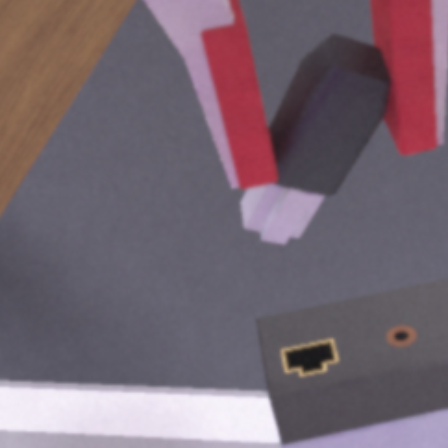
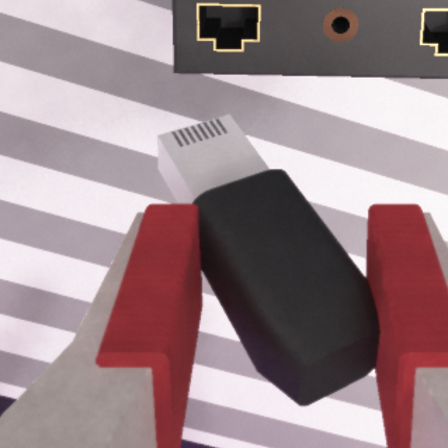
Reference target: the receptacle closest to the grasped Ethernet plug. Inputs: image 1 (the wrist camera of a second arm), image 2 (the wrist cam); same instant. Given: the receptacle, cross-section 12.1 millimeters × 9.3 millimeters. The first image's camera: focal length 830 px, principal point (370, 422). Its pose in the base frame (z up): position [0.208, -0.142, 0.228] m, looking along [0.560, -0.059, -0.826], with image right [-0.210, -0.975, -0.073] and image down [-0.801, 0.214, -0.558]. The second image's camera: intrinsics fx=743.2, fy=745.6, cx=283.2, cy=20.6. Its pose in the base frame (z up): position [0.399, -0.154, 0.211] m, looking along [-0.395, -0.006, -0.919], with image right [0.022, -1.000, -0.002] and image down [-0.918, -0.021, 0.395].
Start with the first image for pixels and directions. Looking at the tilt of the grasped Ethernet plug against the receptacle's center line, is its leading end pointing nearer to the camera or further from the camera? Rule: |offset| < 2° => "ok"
further
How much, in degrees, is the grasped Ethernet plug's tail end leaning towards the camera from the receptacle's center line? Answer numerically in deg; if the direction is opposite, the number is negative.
17
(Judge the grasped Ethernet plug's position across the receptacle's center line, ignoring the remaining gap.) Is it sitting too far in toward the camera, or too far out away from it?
Too far in toward the camera
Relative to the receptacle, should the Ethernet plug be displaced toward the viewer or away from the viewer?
Away from the viewer
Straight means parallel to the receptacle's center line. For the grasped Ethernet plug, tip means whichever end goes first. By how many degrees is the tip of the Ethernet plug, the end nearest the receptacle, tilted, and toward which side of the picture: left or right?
29° to the left
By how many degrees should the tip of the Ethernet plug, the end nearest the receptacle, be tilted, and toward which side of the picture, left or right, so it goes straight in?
29° to the right
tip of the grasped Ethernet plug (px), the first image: (269, 221)
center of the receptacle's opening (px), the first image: (309, 355)
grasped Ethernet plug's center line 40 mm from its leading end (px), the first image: (356, 64)
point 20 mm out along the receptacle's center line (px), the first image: (296, 293)
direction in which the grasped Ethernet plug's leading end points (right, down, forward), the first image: [-0.45, 0.45, 0.77]
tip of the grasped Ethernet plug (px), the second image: (193, 140)
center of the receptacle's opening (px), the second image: (228, 22)
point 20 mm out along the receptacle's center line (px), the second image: (220, 55)
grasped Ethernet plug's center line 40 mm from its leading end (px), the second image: (334, 358)
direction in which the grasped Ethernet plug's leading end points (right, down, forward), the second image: [-0.48, -0.50, 0.72]
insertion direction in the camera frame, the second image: [0.00, -0.29, 0.96]
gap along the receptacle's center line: 43.9 mm
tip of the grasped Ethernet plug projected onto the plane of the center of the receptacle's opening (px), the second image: (218, 45)
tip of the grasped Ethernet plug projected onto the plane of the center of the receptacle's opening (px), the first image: (303, 371)
